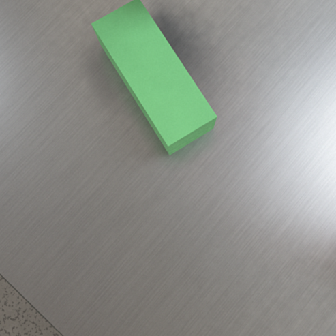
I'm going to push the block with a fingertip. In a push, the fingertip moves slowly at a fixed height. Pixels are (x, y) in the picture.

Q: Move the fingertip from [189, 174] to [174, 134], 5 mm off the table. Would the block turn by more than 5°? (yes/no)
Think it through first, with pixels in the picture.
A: In the picture, it goes mostly up.
The center of mass is at [154, 78]. Projected to the push's height, it's at [155, 84].
The push's line passes through the center of mass.
Pushing up, through the center of mass, slides it with almost no turn.
Answer: no
